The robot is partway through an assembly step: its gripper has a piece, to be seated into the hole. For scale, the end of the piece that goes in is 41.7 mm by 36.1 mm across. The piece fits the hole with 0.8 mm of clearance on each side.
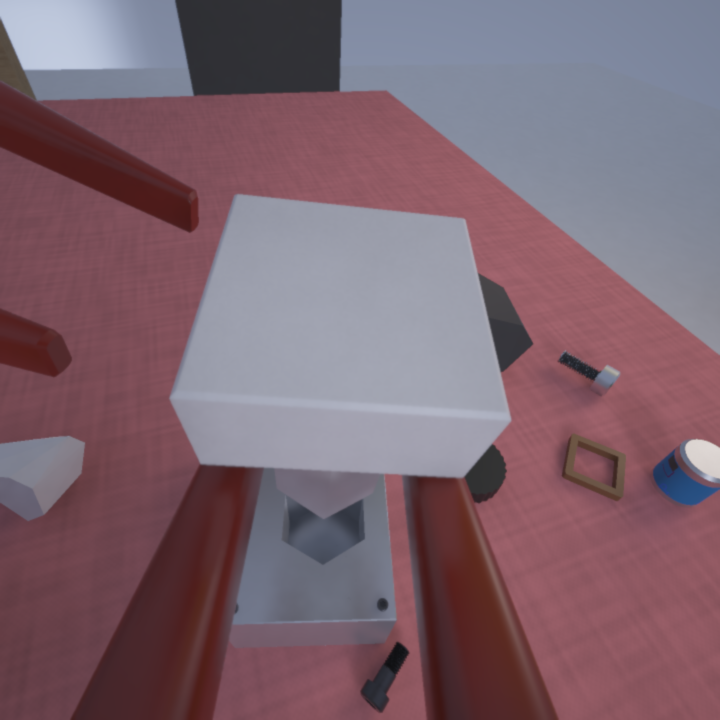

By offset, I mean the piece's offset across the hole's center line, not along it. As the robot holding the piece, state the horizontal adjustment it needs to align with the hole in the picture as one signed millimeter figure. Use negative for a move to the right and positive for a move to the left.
+1.0 mm
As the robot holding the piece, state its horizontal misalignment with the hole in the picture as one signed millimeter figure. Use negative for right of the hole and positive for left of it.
-1.0 mm
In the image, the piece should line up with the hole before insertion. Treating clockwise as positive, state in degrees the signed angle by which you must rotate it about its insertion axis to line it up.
-2°
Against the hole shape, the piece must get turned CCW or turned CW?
CCW
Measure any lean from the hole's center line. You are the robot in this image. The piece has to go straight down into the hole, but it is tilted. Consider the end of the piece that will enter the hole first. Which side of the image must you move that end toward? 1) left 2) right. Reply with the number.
2
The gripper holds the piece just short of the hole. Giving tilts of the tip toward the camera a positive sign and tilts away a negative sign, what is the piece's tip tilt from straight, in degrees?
-7°
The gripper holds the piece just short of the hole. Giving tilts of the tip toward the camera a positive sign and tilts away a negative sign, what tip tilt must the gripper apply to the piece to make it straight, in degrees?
+7°
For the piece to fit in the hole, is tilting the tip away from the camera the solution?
No
